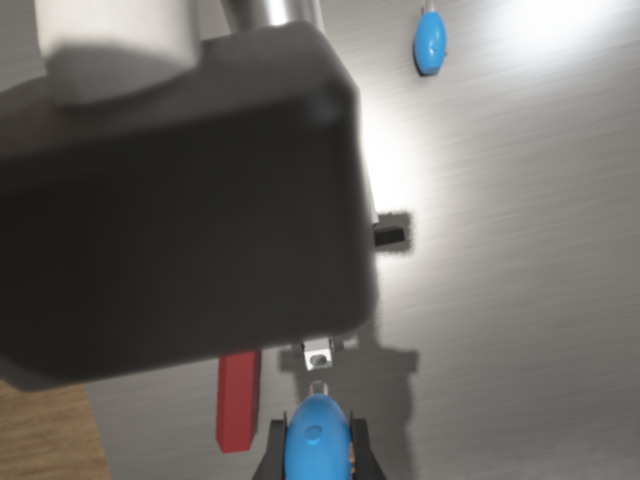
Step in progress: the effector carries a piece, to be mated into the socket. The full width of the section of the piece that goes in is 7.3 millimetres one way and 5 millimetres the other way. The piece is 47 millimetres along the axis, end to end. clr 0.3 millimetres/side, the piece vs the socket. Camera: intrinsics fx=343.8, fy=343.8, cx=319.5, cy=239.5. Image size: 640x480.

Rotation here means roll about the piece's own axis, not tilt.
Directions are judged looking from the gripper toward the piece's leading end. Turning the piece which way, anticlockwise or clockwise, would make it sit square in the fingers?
clockwise

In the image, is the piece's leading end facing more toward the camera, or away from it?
away

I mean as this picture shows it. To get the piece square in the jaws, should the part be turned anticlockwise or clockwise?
clockwise
